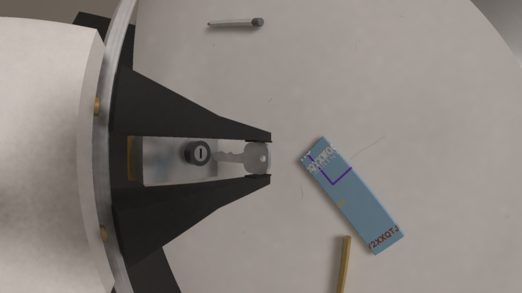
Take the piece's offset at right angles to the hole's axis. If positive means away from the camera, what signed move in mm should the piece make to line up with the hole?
+5.7 mm
